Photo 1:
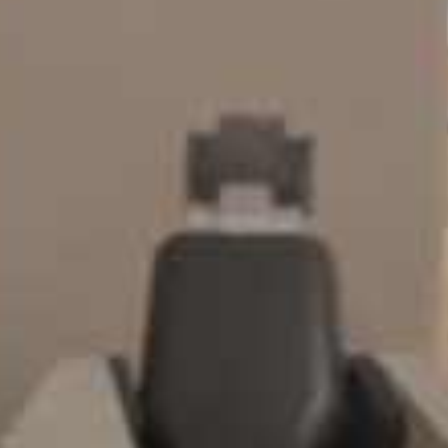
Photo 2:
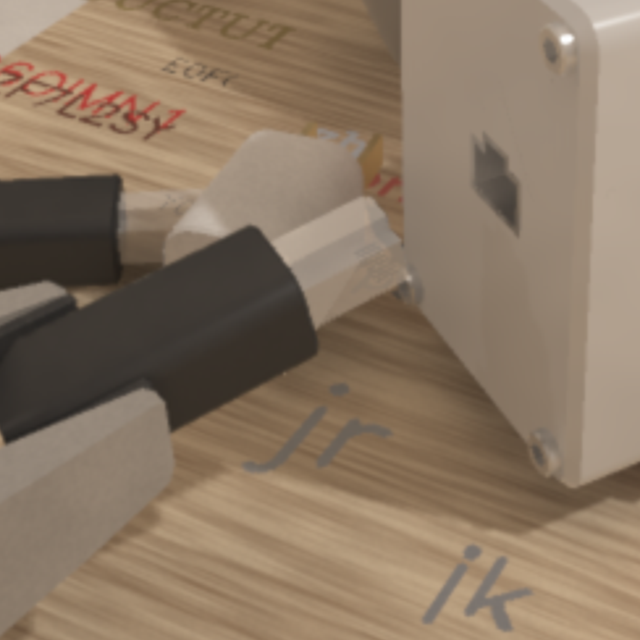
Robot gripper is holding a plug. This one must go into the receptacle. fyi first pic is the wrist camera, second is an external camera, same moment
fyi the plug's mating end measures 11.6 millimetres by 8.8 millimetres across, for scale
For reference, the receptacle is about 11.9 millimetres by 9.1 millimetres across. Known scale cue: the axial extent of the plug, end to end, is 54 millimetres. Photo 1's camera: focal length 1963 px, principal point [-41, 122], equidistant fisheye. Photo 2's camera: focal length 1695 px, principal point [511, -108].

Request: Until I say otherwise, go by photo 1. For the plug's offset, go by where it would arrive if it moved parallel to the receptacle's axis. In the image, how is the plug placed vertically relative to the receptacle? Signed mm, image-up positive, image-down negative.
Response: -3 mm
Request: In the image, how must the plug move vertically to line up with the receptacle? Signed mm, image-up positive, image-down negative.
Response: +3 mm
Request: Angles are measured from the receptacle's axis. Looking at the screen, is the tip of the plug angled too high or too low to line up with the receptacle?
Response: Too high
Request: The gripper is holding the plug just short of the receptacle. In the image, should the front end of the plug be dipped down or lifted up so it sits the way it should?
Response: down
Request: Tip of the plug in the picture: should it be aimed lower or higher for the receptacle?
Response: lower
